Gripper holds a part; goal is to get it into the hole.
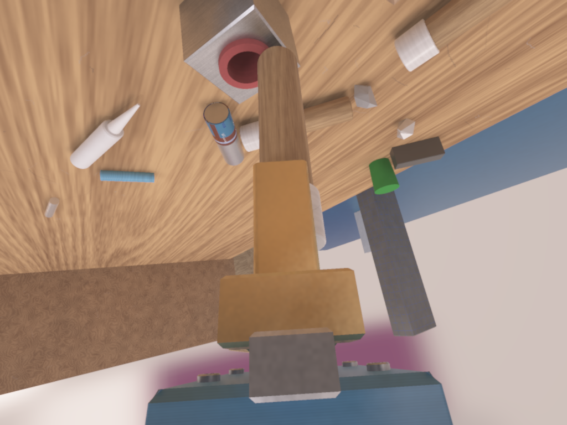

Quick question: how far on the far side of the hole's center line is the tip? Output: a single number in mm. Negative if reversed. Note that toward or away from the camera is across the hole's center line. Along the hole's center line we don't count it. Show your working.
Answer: Tip at [277, 64], hole at [247, 68]
Gap along the axis ≈ 2.1 mm
Pushed straight in, it lands at [276, 61]
Its miss has a component of 1.2 px closer to the camera
Scale that way ≈ 1.6 px/mm
Offset = 1.2 / 1.6 = 0.7 mm
Answer: -0.7
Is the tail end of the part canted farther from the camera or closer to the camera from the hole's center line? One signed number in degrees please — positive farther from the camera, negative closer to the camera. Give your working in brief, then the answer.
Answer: Tip at [277, 64]
50 mm back along its center line: [283, 139]
If it were straight, that would be at [295, 151]
The difference has a component of 11.7 px closer to the camera
At about 1.19 px/mm, that's 11.7 / 1.19 = 9.8 mm
Its tail end leans asin(9.8 / 50) = 11° that way, so its tip points farther from the camera
Answer: -11
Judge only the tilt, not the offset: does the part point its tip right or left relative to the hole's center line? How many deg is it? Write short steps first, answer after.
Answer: Tip at [277, 64]
50 mm back along its center line: [283, 139]
If it were straight, that would be at [295, 151]
The difference has a component of 10.9 px left
At about 2.3 px/mm, that's 10.9 / 2.3 = 4.7 mm
Its tail end leans asin(4.7 / 50) = 5° that way, so its tip points right
Answer: Right, 5 degrees
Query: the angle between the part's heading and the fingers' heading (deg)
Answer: 0 degrees
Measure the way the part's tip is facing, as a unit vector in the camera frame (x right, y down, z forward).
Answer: [-0.06, -0.88, 0.47]
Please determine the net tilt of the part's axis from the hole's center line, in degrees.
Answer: 13 degrees
